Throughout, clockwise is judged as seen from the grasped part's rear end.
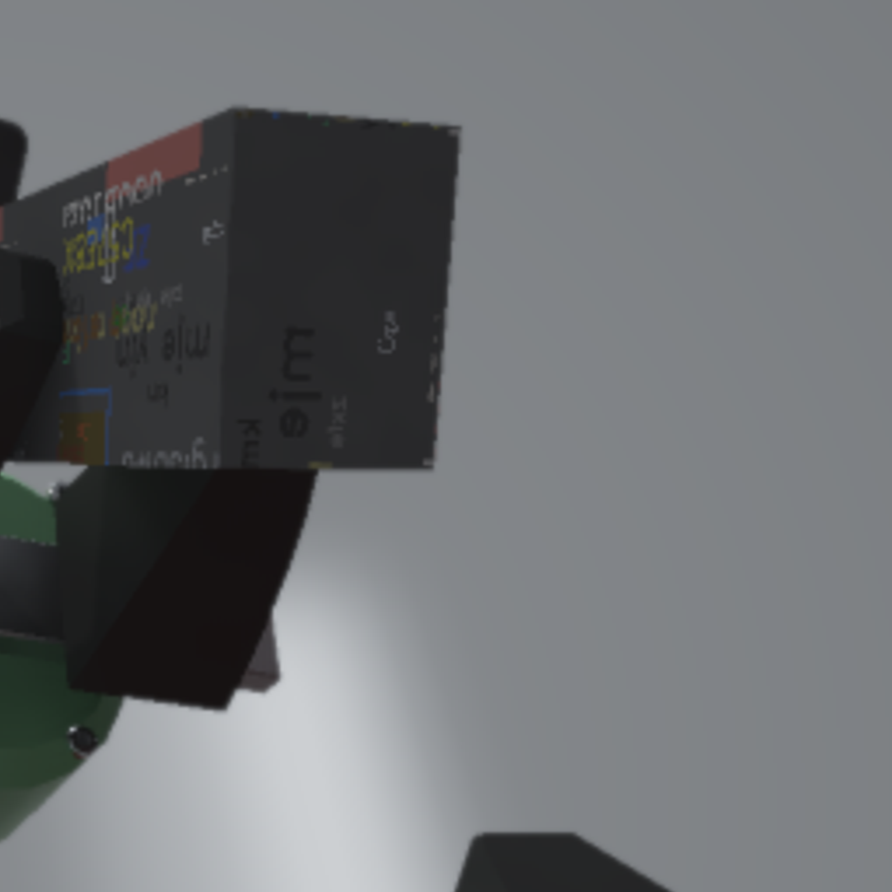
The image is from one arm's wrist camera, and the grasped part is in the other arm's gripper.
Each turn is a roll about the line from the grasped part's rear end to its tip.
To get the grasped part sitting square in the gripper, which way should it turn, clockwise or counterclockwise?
counterclockwise
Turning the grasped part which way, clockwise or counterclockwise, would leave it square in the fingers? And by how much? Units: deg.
counterclockwise, 10°
